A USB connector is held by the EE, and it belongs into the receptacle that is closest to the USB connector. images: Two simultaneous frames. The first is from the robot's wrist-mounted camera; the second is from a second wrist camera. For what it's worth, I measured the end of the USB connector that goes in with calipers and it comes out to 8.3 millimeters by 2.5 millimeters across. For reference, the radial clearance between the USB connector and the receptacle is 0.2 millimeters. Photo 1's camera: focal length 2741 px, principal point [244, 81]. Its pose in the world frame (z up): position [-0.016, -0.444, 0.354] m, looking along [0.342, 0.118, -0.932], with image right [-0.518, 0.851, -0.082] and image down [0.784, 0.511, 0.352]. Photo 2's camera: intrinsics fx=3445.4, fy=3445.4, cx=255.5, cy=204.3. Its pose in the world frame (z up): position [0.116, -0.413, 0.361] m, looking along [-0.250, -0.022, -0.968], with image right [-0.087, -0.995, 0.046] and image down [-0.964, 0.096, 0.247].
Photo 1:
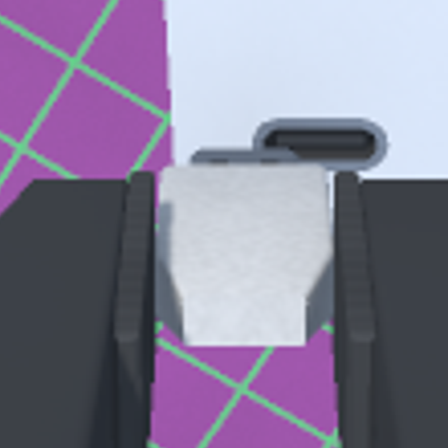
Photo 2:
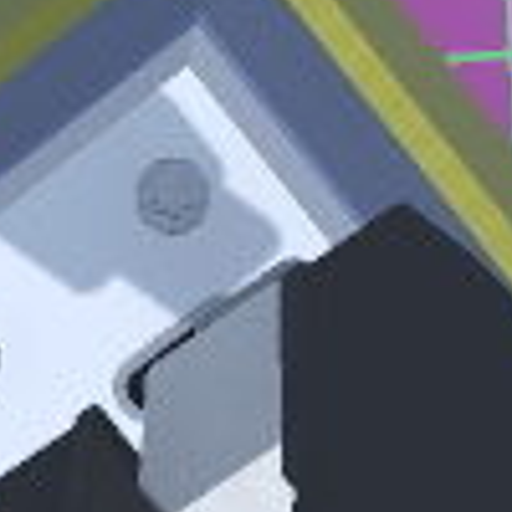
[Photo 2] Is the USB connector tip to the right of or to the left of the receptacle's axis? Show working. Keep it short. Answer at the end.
Leading end at [254, 303], receptacle at [187, 359]
Gap along the axis ≈ 2.0 mm
Pushed straight in, it lands at [254, 296]
Its miss has a component of 67.2 px right
Scale that way ≈ 16.68 px/mm
Offset = 67.2 / 16.68 = 4.0 mm
Answer: right
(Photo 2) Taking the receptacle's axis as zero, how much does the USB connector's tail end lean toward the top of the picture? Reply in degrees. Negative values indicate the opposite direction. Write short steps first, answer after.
Leading end at [254, 303]
20 mm back along its center line: [254, 432]
If it were straight, that would be at [251, 381]
The difference has a component of 52.3 px toward the bottom of the picture
At about 18.13 px/mm, that's 52.3 / 18.13 = 2.9 mm
Its tail end leans asin(2.9 / 20) = 8° that way, so its leading end points toward the top of the picture
Answer: -8
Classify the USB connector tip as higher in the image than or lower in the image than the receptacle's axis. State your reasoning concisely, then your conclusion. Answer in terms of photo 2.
Leading end at [254, 303], receptacle at [187, 359]
Gap along the axis ≈ 2.0 mm
Pushed straight in, it lands at [254, 296]
Its miss has a component of 63.2 px toward the top of the picture
Scale that way ≈ 16.3 px/mm
Offset = 63.2 / 16.3 = 3.9 mm
Answer: higher
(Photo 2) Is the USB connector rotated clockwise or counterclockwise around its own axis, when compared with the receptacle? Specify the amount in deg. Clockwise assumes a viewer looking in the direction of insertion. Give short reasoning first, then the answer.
Across its leading end, its midline runs from [198, 341] to [310, 264]
Matched to the receptacle, that would run from [200, 343] to [308, 262]
So it's rolled about 2° clockwise
Answer: clockwise, 2°
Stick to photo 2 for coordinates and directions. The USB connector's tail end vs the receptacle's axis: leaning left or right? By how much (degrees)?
0°
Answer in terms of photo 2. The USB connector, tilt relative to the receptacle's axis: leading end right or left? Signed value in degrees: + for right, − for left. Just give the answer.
0
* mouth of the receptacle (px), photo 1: [320, 144]
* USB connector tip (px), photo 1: [244, 163]
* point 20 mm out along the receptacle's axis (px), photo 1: [304, 277]
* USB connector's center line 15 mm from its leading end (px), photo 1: [244, 239]
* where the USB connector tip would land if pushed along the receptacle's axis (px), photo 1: [246, 151]
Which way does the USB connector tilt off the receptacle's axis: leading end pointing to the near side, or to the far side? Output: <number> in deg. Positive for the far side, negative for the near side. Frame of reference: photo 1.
7
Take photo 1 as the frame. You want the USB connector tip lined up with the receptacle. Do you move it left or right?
right
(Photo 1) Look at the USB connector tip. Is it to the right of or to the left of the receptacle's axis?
left
